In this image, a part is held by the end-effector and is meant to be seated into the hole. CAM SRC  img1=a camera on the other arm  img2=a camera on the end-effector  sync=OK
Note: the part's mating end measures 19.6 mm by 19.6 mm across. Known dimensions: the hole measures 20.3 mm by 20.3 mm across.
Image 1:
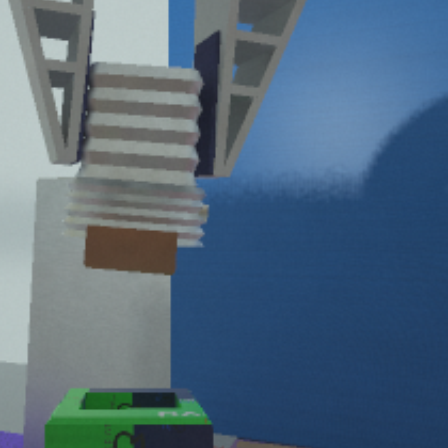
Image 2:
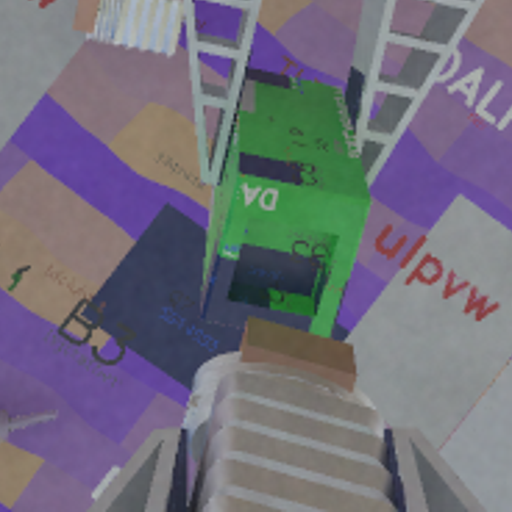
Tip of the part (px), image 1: (130, 266)
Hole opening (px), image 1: (130, 400)
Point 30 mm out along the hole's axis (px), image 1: (130, 253)
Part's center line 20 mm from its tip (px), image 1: (136, 179)
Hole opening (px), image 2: (282, 267)
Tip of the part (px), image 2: (286, 380)
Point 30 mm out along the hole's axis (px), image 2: (289, 384)
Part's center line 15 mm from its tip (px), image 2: (286, 443)
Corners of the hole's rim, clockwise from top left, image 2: (248, 216), (339, 235), (315, 317), (226, 300)
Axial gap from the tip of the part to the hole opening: 27.2 mm
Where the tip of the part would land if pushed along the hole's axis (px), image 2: (280, 275)
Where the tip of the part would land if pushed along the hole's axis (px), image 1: (130, 398)
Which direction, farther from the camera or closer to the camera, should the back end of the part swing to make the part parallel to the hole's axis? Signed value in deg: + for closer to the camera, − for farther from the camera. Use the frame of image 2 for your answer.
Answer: -10
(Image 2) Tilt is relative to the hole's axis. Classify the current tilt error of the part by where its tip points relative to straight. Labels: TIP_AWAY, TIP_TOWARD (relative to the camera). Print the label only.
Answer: TIP_AWAY
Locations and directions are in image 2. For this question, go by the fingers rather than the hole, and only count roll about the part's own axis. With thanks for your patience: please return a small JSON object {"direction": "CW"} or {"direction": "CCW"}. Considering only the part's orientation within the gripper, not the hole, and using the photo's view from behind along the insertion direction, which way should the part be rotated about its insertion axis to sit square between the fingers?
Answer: {"direction": "CCW"}
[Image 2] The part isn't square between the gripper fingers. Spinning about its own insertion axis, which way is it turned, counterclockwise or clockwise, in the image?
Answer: clockwise
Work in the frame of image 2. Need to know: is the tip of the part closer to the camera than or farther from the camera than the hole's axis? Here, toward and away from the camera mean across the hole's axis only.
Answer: Farther
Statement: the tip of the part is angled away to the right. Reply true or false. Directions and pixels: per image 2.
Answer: true
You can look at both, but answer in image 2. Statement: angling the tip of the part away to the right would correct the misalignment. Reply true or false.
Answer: false
